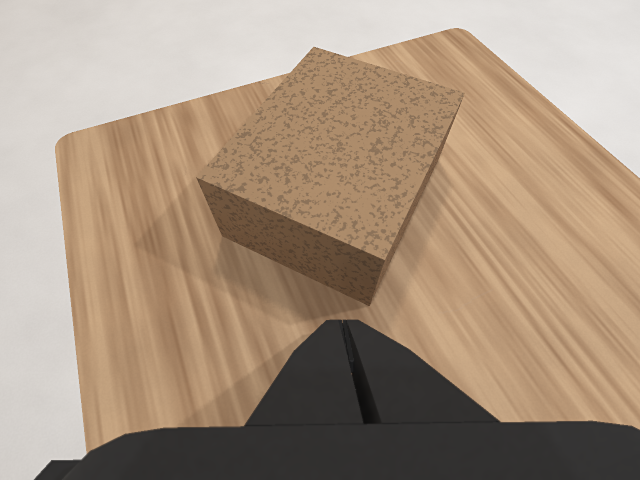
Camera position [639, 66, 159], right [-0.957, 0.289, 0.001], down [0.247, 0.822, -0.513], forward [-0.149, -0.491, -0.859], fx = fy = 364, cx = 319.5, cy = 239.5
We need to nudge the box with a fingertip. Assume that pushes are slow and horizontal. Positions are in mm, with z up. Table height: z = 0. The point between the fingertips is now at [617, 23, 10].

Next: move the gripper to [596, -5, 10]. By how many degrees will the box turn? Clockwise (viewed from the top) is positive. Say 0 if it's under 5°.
-9

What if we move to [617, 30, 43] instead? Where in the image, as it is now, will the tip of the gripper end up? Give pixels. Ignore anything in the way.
[353, 313]
